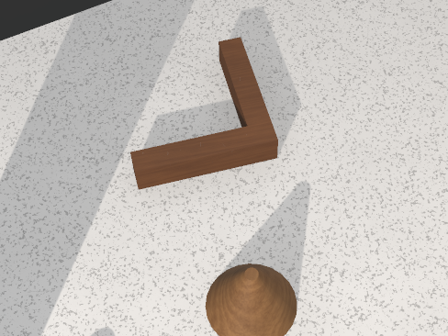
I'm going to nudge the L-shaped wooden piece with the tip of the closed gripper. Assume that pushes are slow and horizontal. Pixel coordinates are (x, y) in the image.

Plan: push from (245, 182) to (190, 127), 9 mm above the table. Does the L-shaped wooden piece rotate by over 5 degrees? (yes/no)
yes
